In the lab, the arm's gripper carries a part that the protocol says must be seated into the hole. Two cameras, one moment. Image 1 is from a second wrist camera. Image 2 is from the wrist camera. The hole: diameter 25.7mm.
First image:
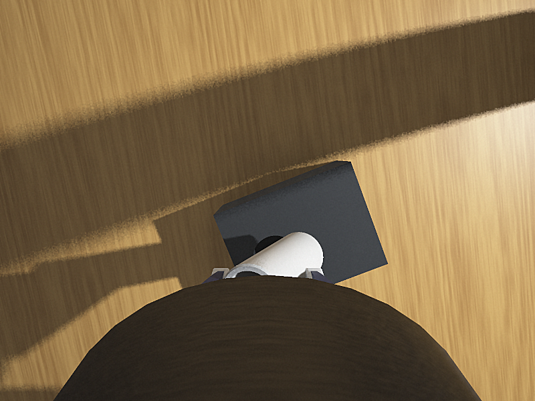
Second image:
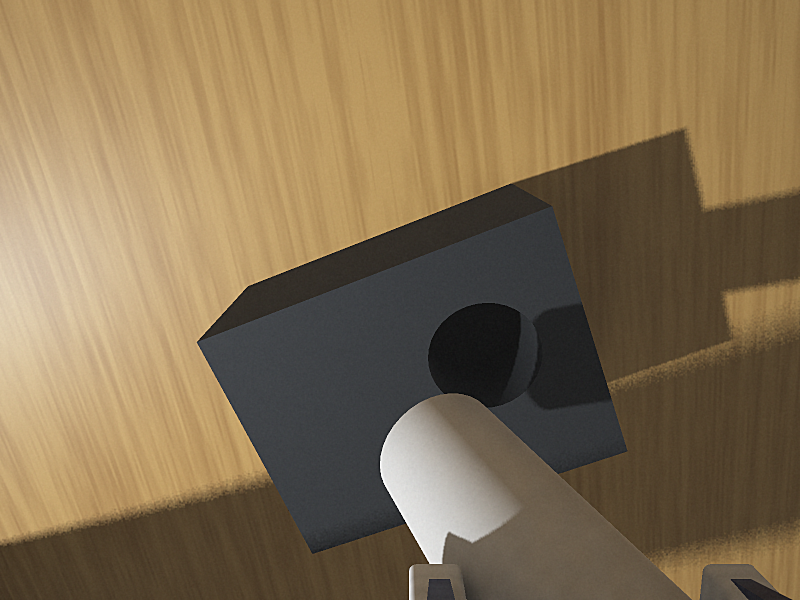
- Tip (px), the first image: [299, 255]
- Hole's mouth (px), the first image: [275, 257]
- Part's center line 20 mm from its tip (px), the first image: [287, 265]
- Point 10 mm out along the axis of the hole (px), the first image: [275, 262]
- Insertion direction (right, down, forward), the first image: [0.00, -0.12, 0.99]
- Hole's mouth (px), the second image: [485, 357]
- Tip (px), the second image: [440, 451]
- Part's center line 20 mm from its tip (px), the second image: [495, 521]
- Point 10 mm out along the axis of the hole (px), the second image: [492, 376]
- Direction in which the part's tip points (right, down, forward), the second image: [-0.36, -0.30, 0.88]
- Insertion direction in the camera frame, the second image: [0.00, -0.31, 0.95]
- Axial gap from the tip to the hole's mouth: 24.8 mm
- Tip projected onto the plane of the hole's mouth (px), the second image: [432, 389]
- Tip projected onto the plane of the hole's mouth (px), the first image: [296, 243]

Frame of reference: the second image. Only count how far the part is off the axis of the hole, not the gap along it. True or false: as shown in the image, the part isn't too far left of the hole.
False

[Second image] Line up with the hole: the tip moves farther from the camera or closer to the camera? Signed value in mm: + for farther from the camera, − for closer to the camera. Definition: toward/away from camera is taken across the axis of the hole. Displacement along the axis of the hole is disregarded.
-5.1

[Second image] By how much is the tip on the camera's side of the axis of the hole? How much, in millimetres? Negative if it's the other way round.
-5.1

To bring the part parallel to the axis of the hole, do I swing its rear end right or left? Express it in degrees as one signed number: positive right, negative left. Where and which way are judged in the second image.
-20

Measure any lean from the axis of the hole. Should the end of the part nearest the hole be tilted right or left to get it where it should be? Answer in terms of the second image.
right

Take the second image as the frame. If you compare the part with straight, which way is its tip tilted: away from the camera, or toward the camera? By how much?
Toward the camera, 6 degrees
